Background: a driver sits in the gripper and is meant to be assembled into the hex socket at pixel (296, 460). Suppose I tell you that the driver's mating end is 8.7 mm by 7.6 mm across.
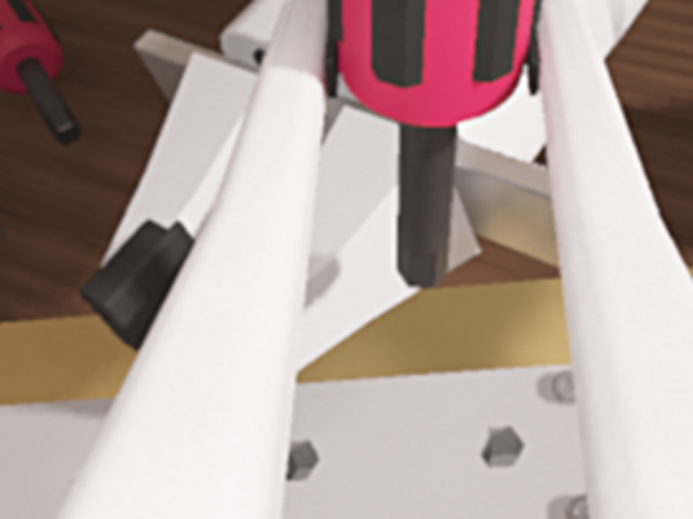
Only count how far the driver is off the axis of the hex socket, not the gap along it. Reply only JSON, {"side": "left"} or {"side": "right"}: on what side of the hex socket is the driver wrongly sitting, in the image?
{"side": "right"}

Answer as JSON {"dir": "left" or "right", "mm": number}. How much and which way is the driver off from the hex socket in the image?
{"dir": "right", "mm": 30.3}

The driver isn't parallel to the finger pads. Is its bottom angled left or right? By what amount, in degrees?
left, 2 degrees

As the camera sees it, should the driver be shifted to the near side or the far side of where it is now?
the near side

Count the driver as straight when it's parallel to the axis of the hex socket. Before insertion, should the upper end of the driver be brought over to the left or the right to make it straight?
left

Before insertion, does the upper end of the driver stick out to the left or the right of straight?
right
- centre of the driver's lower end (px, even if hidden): [421, 271]
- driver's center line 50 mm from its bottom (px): [432, 40]
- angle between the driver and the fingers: 89 degrees
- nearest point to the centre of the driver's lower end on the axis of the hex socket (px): [247, 347]
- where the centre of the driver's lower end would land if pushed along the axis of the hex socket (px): [447, 390]
